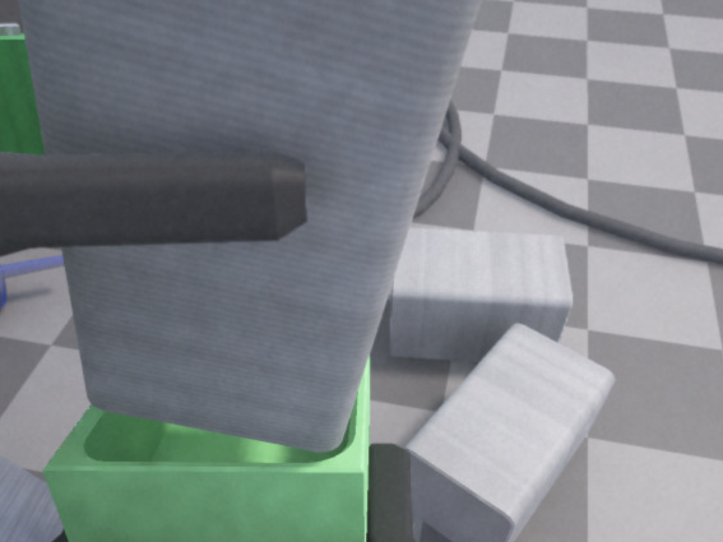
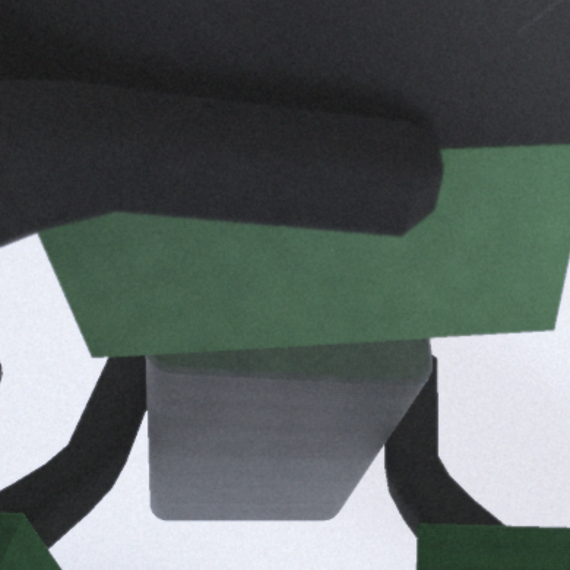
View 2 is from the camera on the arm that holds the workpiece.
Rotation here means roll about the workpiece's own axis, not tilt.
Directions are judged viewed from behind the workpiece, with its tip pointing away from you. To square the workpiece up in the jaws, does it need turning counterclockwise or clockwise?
Counterclockwise
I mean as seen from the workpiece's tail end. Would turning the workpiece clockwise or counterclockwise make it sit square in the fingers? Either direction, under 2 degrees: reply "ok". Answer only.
Counterclockwise
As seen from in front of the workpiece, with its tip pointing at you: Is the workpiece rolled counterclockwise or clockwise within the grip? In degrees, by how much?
6.5 degrees counterclockwise
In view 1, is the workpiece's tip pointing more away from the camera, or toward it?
Away
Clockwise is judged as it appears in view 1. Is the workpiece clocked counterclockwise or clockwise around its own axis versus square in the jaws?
Clockwise
